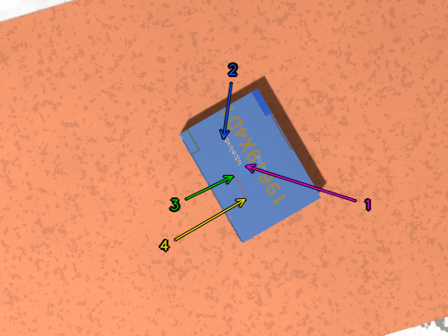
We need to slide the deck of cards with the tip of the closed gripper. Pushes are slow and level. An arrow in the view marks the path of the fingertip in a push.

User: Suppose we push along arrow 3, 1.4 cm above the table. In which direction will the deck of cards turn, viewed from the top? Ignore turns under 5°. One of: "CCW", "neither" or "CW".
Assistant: neither
